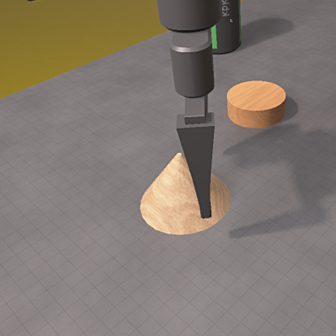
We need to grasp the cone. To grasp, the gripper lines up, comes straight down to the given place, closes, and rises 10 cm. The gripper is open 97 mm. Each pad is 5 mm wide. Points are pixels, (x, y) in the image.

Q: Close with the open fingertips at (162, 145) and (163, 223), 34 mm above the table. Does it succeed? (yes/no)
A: no
